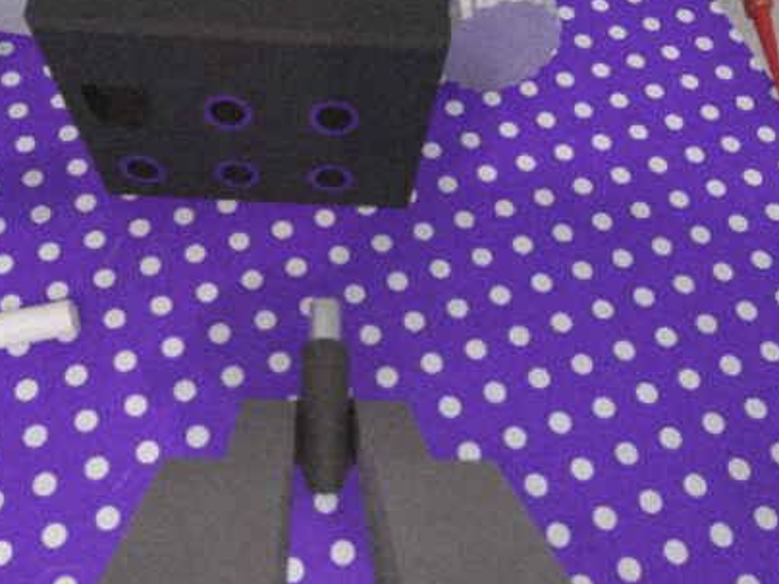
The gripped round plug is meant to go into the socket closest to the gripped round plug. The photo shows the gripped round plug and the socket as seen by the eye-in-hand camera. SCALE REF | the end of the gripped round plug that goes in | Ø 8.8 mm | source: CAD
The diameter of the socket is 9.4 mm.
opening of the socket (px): [330, 178]
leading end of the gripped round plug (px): [325, 301]
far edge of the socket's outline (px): [330, 188]
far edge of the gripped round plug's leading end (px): [325, 305]
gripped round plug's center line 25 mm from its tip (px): [325, 386]
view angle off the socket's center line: 54°
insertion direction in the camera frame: [0.04, -0.93, 0.36]
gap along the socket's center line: 40.3 mm
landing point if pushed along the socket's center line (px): [330, 178]
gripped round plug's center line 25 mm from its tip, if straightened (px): [321, 386]
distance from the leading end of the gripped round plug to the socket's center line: 0.0 mm
